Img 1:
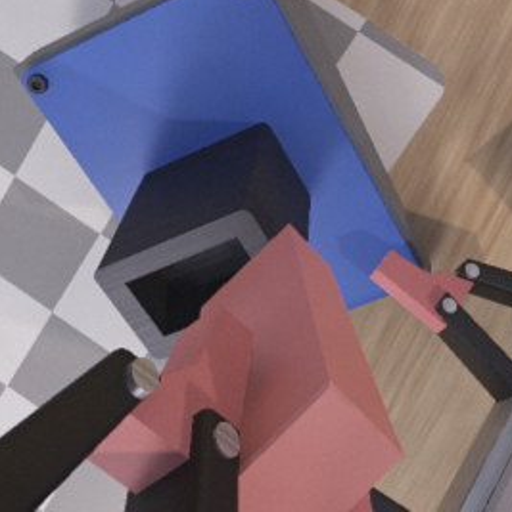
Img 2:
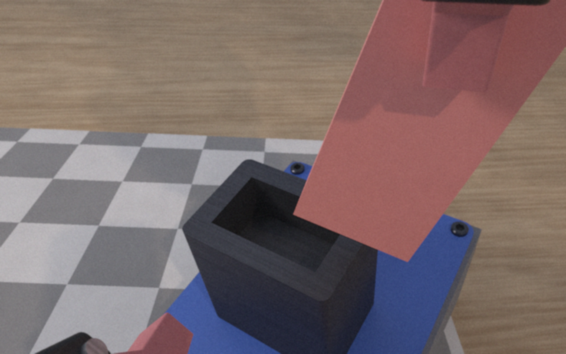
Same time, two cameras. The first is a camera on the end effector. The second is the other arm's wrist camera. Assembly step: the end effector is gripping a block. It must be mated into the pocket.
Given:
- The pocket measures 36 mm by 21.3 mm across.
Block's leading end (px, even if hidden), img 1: [266, 285]
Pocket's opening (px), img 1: [199, 288]
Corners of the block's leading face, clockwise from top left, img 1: [204, 306], [288, 226], [326, 265], [243, 345]
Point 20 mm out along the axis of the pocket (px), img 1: [184, 343]
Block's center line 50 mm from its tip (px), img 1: [276, 385]
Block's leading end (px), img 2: [354, 219]
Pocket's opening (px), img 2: [280, 219]
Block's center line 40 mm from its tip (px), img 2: [426, 89]
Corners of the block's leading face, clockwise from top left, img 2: [308, 181], [408, 222], [404, 260], [295, 215]
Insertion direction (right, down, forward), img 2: [0.10, 0.69, 0.71]
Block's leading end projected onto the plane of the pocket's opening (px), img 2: [354, 247]
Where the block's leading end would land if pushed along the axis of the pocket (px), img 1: [270, 255]
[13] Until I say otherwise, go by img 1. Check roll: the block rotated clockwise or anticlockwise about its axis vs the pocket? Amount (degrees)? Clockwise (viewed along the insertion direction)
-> Anticlockwise, 15.5°
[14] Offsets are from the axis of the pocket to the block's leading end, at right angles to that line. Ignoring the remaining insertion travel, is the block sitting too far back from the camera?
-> No.
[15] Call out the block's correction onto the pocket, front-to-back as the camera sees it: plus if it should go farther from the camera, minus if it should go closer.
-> +16 mm
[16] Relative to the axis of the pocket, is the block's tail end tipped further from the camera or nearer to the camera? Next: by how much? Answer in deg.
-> Nearer, 21.1°
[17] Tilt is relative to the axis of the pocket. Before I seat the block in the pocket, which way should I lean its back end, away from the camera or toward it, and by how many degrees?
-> Away from the camera, by 21.1 degrees.
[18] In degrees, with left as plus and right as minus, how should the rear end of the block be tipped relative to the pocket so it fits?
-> +3.5°
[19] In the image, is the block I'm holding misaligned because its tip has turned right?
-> No
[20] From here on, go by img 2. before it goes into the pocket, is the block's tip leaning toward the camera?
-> yes
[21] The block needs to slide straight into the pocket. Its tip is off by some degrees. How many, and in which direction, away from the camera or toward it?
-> 3.2 degrees, toward the camera.
